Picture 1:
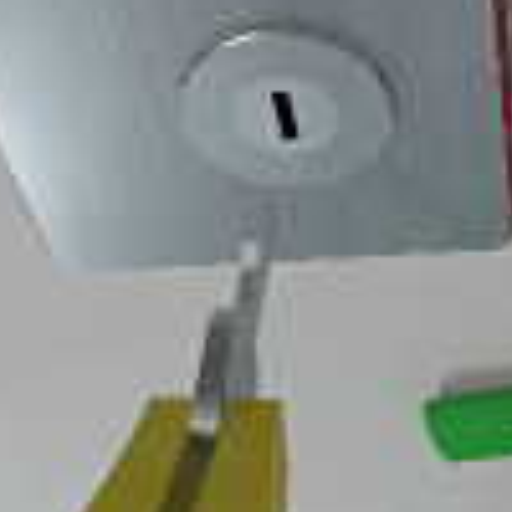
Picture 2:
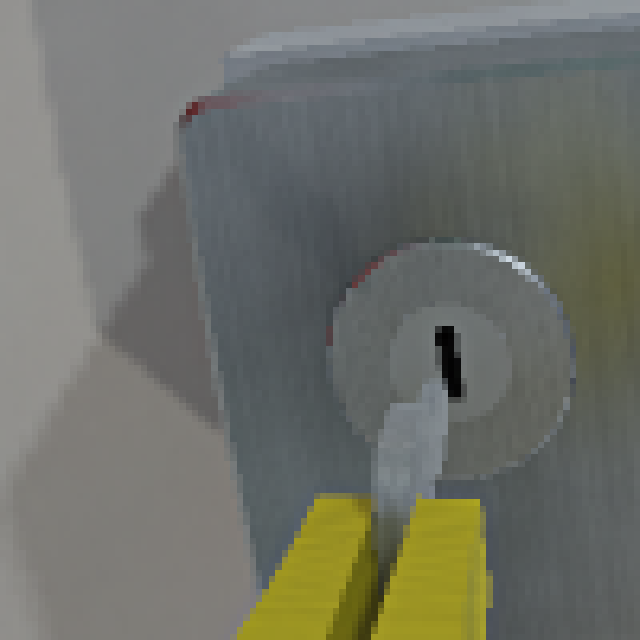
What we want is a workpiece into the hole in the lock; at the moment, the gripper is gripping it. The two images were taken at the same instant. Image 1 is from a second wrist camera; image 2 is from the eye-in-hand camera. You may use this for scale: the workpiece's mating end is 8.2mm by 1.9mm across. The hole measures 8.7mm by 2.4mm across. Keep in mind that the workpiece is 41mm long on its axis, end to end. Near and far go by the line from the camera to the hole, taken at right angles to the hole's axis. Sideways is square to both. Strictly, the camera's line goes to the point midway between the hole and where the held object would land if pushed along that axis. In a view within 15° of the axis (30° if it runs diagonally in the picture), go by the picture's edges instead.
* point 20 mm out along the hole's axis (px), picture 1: (271, 234)
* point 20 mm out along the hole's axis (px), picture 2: (421, 424)
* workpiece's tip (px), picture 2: (439, 408)
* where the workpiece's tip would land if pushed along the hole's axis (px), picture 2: (457, 368)
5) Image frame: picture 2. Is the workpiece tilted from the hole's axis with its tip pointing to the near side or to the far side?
far side
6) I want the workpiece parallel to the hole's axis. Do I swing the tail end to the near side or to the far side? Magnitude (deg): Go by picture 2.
2 degrees to the far side
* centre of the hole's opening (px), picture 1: (285, 116)
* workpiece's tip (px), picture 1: (269, 190)
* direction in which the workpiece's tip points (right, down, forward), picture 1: [0.06, -0.79, 0.62]
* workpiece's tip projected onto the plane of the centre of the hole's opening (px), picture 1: (279, 113)
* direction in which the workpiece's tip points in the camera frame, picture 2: [-0.07, -0.27, 0.96]
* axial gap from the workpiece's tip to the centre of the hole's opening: 13.5 mm
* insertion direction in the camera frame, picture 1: [0.00, -0.78, 0.63]
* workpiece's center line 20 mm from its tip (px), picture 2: (419, 477)
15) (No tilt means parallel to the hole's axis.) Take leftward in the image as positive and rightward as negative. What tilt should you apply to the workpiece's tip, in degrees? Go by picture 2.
-3°
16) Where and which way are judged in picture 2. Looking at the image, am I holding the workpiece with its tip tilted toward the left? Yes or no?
Yes
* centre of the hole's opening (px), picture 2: (449, 363)
